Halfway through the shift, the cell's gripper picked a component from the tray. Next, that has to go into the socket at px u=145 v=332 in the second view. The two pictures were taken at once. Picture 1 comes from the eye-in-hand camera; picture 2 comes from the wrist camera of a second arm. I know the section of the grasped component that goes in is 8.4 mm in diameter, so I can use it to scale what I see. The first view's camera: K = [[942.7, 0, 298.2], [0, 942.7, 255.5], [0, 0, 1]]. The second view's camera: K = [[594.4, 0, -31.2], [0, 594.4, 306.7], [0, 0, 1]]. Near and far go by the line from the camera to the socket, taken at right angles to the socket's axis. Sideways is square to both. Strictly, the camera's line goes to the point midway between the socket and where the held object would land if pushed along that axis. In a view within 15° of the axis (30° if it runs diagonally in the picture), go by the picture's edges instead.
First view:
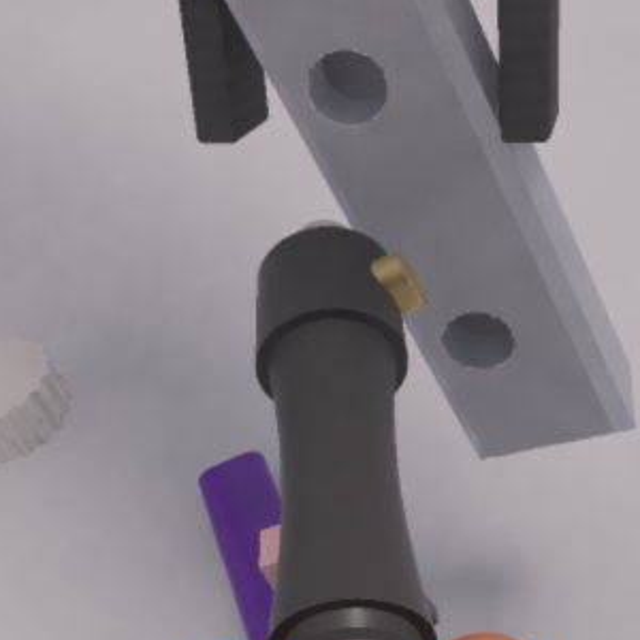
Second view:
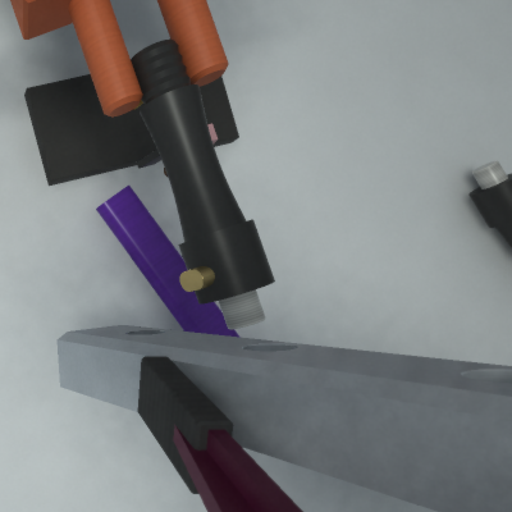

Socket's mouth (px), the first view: [478, 342]
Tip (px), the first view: [323, 244]
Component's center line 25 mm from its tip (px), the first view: [333, 384]
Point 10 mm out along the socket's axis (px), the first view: [472, 391]
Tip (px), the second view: [247, 324]
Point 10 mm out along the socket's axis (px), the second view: [143, 293]
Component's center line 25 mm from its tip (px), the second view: [211, 221]
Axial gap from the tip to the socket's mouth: 2.3 mm
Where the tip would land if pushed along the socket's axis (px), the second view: [247, 334]
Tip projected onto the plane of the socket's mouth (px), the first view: [327, 235]

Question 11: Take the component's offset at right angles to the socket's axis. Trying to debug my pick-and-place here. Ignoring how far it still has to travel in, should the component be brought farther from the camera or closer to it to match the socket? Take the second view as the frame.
Farther

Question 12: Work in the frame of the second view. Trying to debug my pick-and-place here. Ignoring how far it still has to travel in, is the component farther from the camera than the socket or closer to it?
Closer

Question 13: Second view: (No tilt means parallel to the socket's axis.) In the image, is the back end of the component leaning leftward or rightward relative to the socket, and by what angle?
Leftward, 15°
